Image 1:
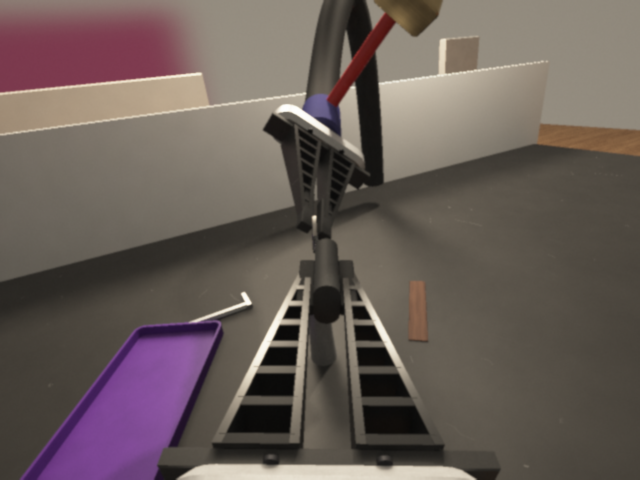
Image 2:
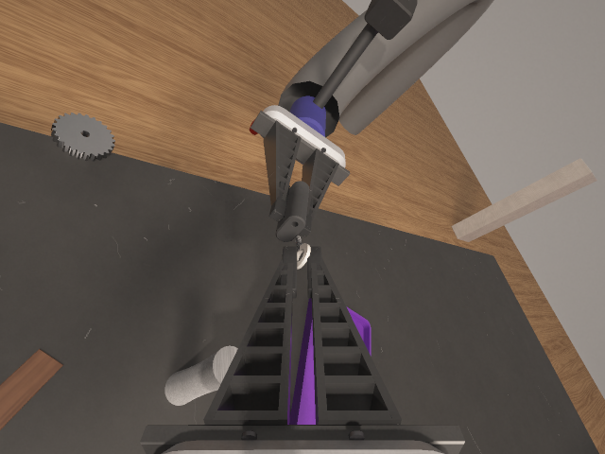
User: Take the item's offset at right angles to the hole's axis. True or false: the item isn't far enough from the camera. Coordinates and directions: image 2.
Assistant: False

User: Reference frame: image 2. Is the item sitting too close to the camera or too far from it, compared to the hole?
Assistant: Too far

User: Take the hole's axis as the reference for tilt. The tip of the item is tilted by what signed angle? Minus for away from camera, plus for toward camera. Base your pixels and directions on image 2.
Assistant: -10.1°

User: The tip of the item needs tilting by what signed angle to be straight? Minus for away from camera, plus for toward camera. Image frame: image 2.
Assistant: +10.1°

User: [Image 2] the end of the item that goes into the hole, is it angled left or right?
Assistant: left

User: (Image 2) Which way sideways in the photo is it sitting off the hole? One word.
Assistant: right

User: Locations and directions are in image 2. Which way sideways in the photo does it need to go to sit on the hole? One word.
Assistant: left

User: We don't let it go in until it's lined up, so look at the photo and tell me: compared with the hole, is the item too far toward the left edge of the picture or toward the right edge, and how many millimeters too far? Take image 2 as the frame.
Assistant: Toward the right edge, 3 mm
